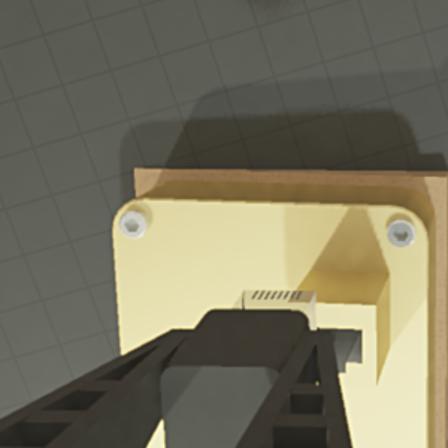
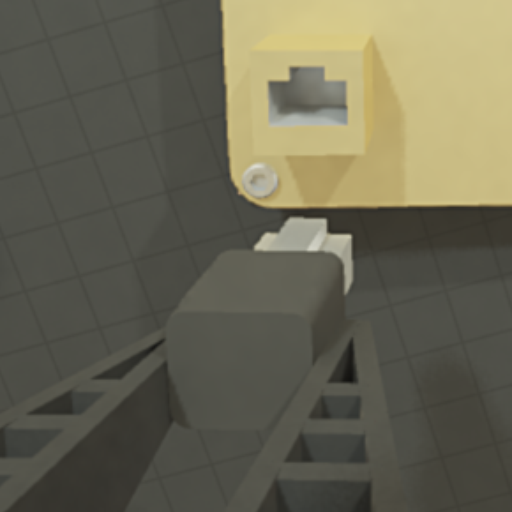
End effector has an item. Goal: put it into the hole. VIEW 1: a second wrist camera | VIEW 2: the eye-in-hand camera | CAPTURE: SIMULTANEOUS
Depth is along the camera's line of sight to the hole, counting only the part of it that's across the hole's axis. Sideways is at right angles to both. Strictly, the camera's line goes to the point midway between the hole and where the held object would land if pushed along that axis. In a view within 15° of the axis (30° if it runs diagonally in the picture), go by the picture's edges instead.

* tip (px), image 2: (309, 256)
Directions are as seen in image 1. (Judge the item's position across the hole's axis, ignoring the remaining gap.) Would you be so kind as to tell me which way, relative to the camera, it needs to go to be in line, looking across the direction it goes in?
Away from the camera
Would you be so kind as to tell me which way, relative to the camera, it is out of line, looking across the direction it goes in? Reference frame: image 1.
Toward the camera
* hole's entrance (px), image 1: (331, 345)
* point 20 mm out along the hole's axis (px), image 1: (304, 397)
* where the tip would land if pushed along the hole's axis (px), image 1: (314, 262)
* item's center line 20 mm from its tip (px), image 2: (271, 319)
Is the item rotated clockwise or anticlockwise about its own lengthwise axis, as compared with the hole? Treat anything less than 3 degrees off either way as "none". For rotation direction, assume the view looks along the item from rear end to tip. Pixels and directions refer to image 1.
none
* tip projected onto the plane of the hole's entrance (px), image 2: (329, 205)
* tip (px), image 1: (280, 308)
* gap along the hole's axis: 22 mm
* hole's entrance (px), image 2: (307, 103)
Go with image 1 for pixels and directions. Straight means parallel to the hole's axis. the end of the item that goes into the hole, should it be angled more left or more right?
right
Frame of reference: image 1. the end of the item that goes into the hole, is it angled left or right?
left
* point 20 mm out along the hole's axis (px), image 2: (285, 134)
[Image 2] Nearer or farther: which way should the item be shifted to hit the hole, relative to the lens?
Nearer
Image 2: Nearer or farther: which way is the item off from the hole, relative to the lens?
Farther
